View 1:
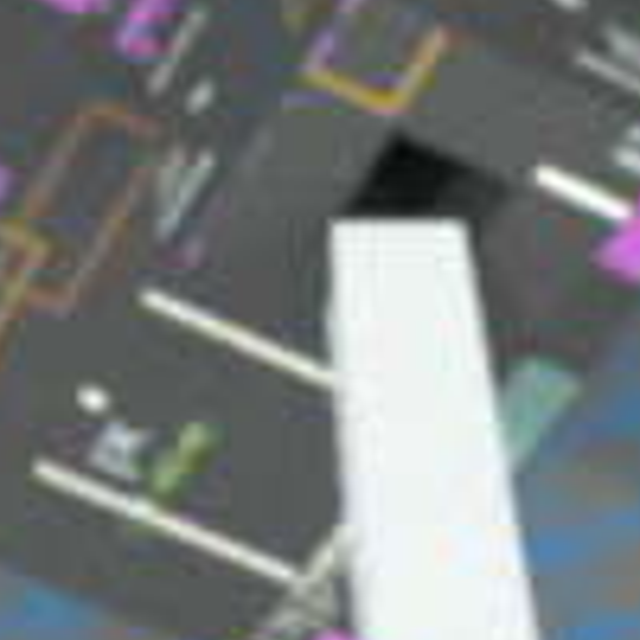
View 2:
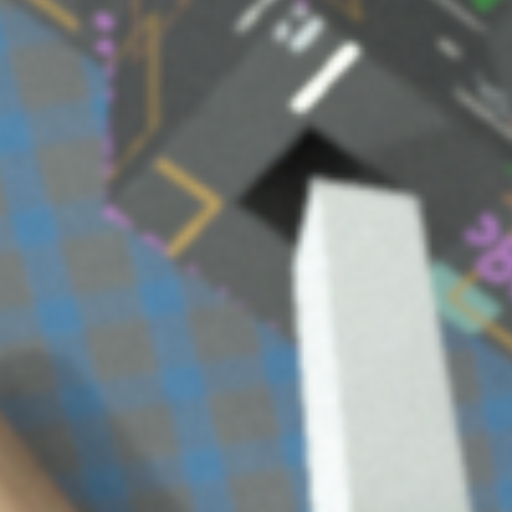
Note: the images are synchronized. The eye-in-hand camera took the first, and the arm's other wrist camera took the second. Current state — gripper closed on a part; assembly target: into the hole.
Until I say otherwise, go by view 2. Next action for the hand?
Turn the part 29° clockwise, as seen from its tail end. Move the part 2.4 mm to the left and 2.5 mm toward the viewer. Then guide it straight in.

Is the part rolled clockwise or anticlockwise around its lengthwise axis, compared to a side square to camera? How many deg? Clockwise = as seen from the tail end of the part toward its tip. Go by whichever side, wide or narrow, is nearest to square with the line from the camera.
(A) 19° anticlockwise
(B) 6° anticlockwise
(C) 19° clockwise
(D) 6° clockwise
C
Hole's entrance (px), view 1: [419, 216]
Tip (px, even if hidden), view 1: [394, 275]
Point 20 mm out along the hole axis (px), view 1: [456, 409]
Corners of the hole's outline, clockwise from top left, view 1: [395, 130], [518, 190], [443, 298], [321, 241]
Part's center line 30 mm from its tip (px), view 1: [435, 585]
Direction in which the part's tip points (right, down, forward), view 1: [0.01, -0.52, 0.85]
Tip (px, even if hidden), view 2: [354, 229]
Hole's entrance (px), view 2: [315, 195]
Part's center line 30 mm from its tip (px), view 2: [385, 478]
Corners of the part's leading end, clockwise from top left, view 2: [321, 184], [407, 198], [387, 272], [302, 258]
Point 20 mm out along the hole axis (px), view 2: [336, 342]
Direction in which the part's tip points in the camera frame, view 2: [0.01, -0.52, 0.85]
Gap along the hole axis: 1.5 mm
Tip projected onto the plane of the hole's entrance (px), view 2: [352, 218]
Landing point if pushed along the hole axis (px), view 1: [392, 262]
